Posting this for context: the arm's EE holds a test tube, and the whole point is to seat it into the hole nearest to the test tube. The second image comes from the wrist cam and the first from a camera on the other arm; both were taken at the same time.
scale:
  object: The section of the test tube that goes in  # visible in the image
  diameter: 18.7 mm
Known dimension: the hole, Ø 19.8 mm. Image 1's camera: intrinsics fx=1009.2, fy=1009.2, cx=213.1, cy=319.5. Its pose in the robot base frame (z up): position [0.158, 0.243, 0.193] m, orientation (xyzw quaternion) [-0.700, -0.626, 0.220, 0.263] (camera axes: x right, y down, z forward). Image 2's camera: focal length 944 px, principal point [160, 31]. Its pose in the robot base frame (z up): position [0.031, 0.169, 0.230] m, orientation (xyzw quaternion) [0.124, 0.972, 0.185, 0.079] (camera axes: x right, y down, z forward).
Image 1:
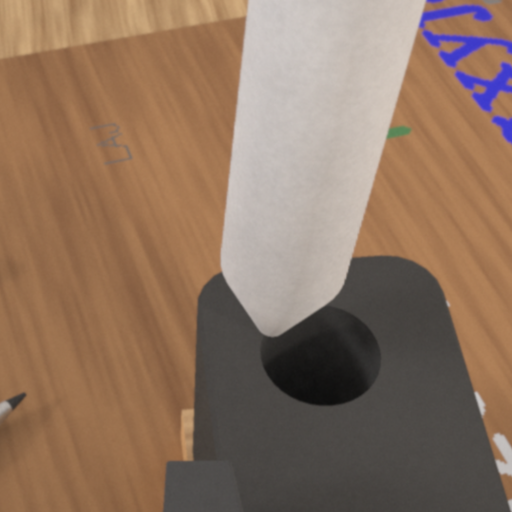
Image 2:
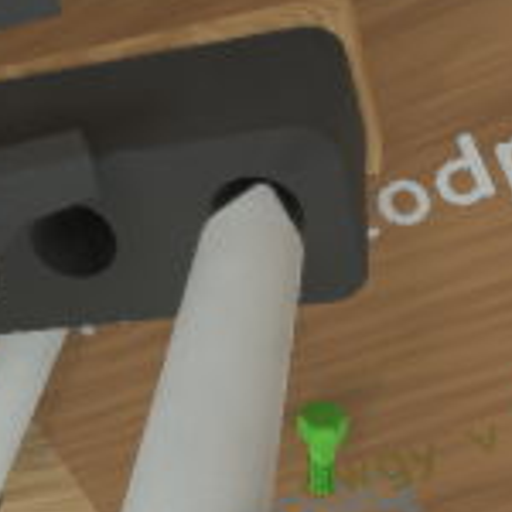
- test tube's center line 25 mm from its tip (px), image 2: [245, 277]
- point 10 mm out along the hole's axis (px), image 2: [250, 247]
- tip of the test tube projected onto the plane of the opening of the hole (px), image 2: [264, 182]
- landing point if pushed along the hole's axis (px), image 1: [269, 338]
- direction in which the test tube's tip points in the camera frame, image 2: [0.22, -0.42, 0.88]
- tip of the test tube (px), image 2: [262, 194]
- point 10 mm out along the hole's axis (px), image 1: [328, 318]
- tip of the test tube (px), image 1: [271, 324]
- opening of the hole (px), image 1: [320, 353]
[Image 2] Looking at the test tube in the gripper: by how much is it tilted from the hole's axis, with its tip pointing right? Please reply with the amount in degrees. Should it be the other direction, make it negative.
1.1
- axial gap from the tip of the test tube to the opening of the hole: 4 mm
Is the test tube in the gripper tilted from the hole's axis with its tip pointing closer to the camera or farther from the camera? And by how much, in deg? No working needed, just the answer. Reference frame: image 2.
1.9° closer
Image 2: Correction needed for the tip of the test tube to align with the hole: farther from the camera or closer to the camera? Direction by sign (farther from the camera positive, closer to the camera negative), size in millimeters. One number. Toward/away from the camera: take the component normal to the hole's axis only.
9
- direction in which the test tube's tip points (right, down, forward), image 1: [-0.06, 0.55, 0.83]
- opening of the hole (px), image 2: [256, 217]
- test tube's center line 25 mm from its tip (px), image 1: [290, 227]
